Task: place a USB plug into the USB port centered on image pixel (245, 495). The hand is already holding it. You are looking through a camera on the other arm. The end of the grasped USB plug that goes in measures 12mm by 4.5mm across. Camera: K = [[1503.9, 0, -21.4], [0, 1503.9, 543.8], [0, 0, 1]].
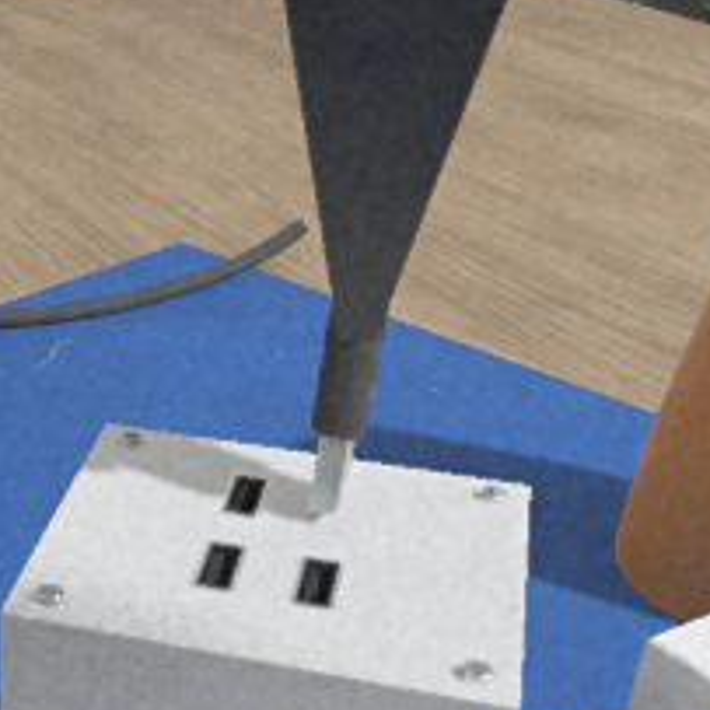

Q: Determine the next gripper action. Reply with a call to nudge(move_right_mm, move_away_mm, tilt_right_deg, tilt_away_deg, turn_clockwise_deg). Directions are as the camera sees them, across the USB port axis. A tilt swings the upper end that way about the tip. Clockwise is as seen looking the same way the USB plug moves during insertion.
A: nudge(-12.5, 1.4, -2, -12, -2)
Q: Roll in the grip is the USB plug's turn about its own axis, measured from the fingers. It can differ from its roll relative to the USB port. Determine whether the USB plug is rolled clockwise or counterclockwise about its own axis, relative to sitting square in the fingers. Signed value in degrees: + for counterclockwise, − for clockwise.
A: -2
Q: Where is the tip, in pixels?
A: (327, 501)
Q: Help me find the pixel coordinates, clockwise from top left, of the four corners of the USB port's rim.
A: (237, 475), (267, 479), (254, 517), (223, 512)
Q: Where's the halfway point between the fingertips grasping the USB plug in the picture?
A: (367, 303)
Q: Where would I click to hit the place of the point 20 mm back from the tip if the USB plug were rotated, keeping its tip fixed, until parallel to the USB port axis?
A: (343, 384)
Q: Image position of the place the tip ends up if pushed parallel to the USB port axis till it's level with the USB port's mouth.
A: (326, 508)
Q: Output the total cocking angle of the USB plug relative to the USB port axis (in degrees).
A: 12°
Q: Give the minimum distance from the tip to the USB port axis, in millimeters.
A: 12.6 mm
